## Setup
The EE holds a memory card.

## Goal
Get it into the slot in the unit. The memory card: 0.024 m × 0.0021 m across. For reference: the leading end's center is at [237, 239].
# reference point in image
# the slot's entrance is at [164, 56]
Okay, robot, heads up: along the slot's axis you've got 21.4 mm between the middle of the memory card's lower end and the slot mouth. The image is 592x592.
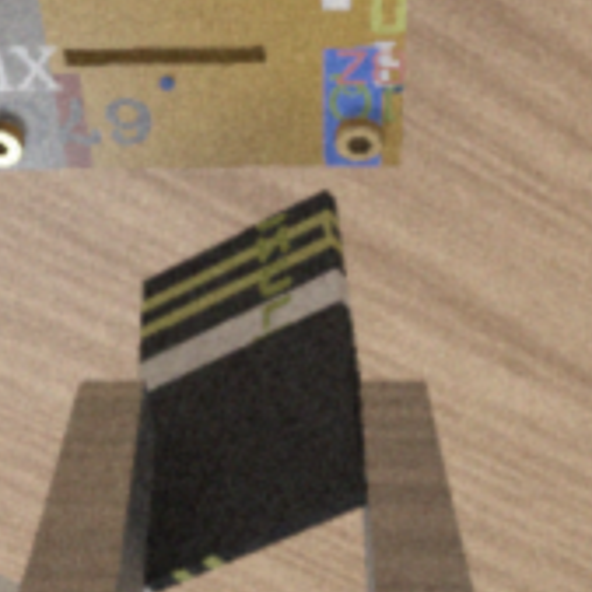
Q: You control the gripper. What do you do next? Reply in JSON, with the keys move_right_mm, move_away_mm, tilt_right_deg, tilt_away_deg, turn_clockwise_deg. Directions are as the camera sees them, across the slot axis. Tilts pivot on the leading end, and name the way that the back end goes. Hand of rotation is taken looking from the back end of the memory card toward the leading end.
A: {"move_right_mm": -10.1, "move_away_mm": -6.0, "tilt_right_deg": -4, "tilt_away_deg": 0, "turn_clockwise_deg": 32}
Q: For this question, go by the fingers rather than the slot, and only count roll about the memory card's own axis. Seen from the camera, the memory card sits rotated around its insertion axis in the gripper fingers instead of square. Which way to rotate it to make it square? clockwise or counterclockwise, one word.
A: clockwise
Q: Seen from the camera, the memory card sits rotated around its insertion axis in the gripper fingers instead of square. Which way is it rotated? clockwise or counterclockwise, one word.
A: counterclockwise
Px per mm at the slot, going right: 8.2
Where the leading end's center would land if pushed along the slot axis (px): [243, 100]
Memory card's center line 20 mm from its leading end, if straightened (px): [229, 414]
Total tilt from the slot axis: 4°
